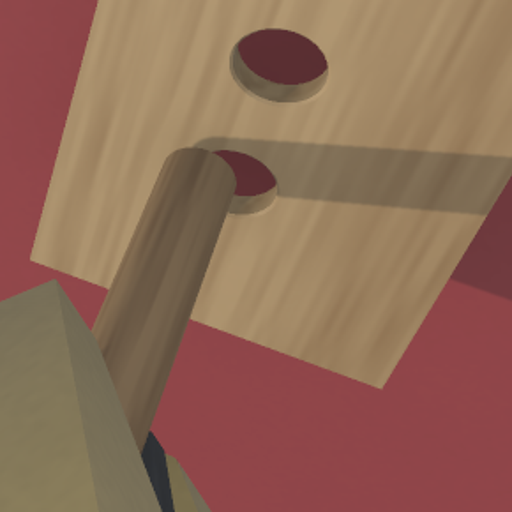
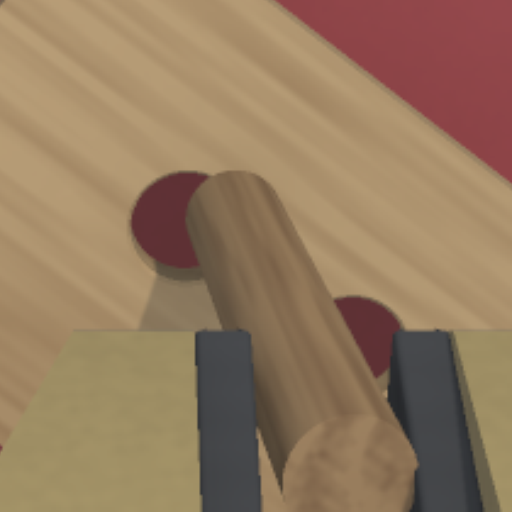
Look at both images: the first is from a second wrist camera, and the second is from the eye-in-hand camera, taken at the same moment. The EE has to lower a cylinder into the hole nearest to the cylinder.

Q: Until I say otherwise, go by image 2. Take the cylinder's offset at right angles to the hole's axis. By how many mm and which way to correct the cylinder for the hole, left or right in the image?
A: 2 mm left

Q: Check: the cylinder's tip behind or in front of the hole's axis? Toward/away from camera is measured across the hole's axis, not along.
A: In front

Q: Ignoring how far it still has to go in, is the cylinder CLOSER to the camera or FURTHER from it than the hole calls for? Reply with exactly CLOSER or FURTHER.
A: CLOSER

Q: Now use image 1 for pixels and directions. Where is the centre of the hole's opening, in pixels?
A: (232, 184)

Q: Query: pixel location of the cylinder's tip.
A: (199, 177)

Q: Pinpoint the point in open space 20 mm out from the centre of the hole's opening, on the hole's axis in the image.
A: (167, 431)

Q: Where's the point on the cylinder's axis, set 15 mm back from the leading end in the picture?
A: (134, 341)

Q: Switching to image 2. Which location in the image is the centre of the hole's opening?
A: (187, 228)

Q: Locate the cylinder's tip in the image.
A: (234, 217)

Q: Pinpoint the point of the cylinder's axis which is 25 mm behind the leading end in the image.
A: (335, 446)

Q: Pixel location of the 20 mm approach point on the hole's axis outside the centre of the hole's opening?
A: (208, 407)

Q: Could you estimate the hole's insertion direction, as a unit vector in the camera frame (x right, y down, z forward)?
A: [-0.02, -0.13, 0.99]

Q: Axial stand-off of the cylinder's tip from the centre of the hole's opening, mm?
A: 1 mm

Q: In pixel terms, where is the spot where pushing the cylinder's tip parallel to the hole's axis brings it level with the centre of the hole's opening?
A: (232, 207)

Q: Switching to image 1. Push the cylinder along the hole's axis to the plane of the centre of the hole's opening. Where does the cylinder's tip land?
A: (203, 162)
